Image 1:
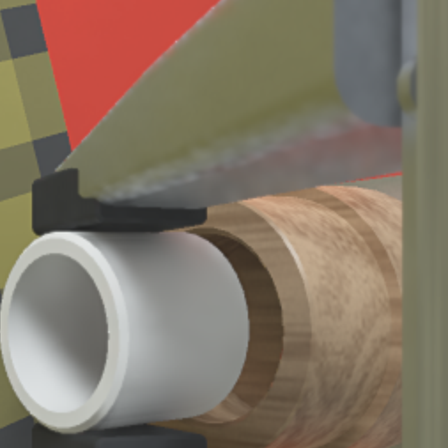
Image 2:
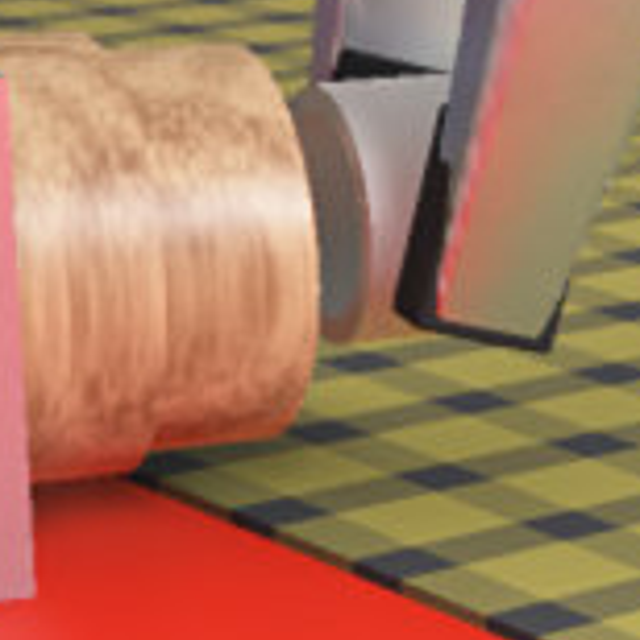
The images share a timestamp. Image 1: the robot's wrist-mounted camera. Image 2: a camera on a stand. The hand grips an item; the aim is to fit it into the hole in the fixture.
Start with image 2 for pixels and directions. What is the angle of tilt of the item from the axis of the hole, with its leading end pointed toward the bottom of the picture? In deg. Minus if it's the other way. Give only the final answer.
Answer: 1
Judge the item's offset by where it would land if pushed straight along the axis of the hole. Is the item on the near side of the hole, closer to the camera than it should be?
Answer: Yes
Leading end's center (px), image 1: (175, 324)
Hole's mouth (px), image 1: (202, 328)
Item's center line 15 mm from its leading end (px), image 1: (96, 330)
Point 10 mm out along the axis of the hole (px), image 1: (152, 331)
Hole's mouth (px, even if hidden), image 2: (250, 243)
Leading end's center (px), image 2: (323, 216)
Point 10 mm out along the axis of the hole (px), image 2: (340, 235)
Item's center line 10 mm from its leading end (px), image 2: (411, 208)
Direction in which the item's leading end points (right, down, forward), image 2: [-0.90, 0.19, -0.40]
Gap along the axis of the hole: 7.7 mm
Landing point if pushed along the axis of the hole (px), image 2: (253, 221)
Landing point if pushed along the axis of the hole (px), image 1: (213, 322)
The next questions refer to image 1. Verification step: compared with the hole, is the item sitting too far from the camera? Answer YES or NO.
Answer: NO
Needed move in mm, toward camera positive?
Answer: -2.4 mm
